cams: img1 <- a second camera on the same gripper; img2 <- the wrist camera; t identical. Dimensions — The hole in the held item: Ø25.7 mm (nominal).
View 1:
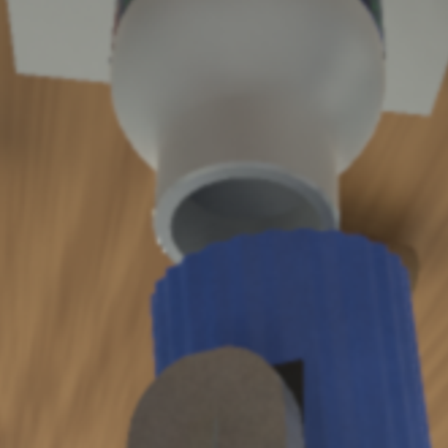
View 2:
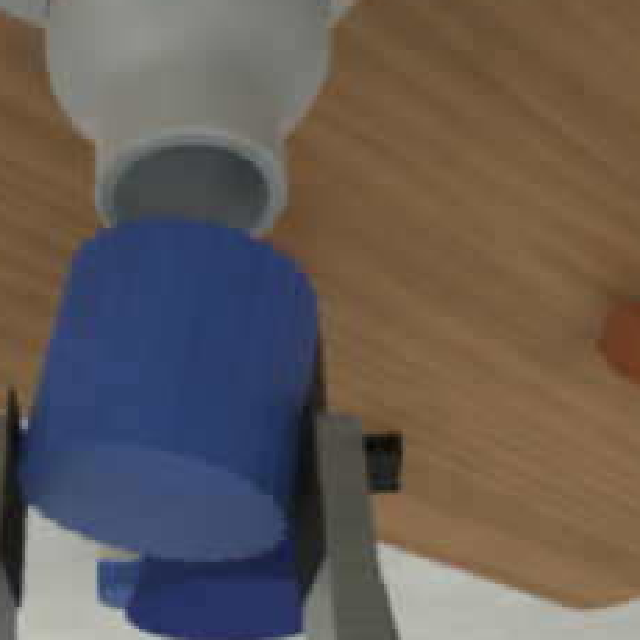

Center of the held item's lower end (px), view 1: (279, 296)
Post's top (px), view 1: (246, 232)
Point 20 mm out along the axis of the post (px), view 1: (244, 364)
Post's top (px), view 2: (190, 201)
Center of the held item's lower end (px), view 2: (192, 300)
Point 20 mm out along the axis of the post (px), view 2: (193, 337)
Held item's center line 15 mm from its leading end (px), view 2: (170, 405)
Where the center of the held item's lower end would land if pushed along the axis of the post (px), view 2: (191, 225)
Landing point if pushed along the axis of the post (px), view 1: (279, 221)

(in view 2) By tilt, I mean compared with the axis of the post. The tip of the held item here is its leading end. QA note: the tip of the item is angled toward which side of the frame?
Right

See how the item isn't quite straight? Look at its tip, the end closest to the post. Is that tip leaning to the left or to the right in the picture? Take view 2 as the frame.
Right

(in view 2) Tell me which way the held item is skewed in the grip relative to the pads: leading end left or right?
Right

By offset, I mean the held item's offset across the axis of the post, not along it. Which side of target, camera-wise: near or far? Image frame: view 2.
Far.

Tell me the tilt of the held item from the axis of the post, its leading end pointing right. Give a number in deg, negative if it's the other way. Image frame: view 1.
-5

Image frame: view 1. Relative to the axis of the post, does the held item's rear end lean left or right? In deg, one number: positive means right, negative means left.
5

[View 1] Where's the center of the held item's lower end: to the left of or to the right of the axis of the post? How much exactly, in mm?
Right, 4 mm
